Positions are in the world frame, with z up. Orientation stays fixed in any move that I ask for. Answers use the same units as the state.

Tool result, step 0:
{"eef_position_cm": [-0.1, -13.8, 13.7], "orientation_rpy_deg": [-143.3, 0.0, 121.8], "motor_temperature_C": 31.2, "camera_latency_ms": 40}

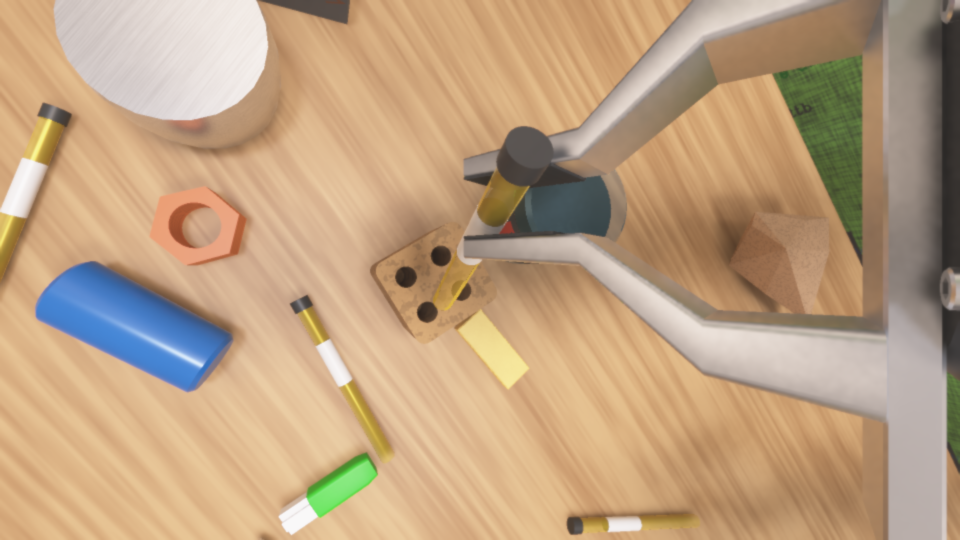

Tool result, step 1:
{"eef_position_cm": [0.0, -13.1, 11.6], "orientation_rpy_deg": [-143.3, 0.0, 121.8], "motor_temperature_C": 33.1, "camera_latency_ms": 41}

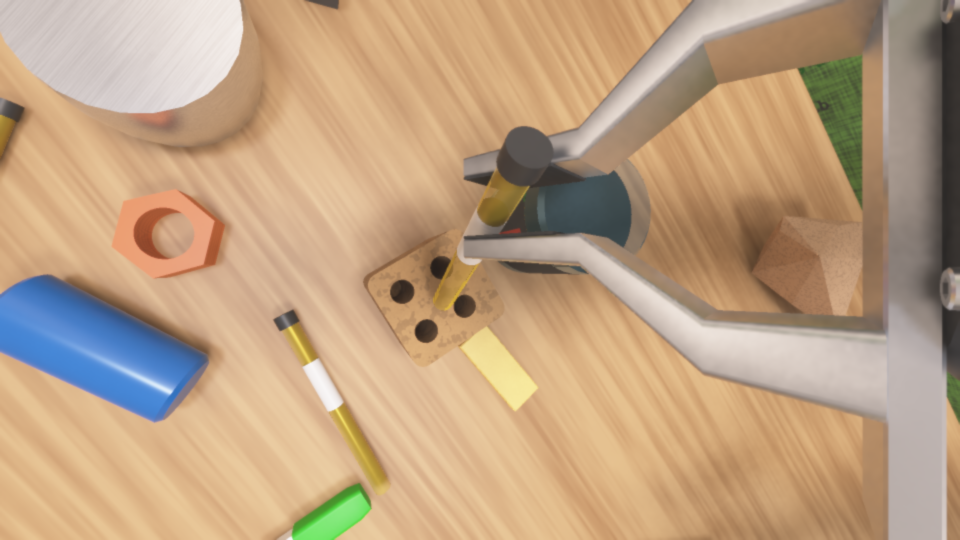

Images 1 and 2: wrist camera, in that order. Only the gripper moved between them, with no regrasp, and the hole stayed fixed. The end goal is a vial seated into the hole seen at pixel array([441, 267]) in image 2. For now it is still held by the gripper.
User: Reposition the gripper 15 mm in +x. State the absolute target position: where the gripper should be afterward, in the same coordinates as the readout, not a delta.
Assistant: [1.5, -13.1, 11.6]
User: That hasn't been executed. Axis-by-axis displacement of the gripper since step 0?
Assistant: [0.1, 0.7, -2.1]
